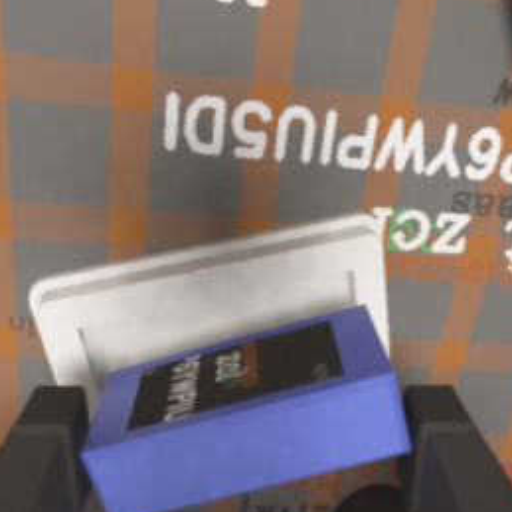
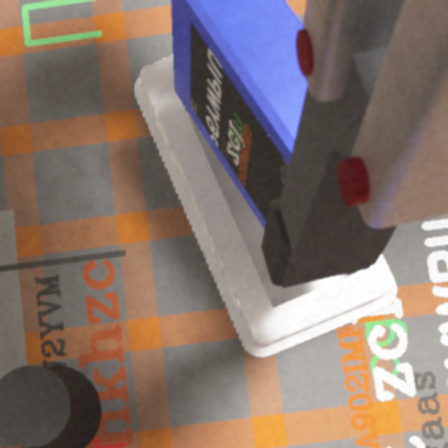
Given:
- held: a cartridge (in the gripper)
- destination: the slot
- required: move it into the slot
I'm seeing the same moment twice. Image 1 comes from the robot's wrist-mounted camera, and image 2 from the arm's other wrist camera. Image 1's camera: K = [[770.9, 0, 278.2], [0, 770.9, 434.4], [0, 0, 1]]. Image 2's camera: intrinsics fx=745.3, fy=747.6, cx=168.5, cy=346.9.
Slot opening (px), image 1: (226, 343)
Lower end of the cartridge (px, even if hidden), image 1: (246, 369)
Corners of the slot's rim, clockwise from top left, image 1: (77, 328), (353, 270), (361, 355), (103, 413)
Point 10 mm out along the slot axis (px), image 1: (233, 363)
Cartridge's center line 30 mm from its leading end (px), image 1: (246, 439)
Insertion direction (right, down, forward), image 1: [-0.20, -0.53, 0.83]
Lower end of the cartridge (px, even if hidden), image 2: (264, 170)
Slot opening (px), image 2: (263, 175)
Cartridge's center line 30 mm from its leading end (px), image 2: (279, 82)
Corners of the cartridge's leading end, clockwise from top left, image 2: (182, 96), (230, 72), (352, 250), (300, 278)
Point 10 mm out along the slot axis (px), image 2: (266, 158)
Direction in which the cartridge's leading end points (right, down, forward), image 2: [0.03, 0.30, 0.95]
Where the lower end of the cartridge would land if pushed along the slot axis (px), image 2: (261, 187)
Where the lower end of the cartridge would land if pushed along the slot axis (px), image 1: (238, 347)

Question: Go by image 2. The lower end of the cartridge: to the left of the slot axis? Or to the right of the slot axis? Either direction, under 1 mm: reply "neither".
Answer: neither

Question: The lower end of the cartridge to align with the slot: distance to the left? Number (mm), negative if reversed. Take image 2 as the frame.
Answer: 0

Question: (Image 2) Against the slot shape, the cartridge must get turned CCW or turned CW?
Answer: CW

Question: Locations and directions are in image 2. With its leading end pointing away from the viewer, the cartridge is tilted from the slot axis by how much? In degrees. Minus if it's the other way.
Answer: -10

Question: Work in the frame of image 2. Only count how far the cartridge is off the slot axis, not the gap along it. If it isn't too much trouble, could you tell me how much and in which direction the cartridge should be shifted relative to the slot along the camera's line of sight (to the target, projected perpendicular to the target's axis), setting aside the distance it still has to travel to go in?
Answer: 3 mm away from the camera

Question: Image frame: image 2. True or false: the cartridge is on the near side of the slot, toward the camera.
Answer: True

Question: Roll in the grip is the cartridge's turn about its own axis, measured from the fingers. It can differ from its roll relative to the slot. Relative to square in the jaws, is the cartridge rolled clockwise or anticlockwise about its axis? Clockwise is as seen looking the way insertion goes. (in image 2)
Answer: Anticlockwise

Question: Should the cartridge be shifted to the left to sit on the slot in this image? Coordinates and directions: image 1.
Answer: Yes

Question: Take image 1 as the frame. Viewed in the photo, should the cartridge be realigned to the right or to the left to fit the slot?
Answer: Left
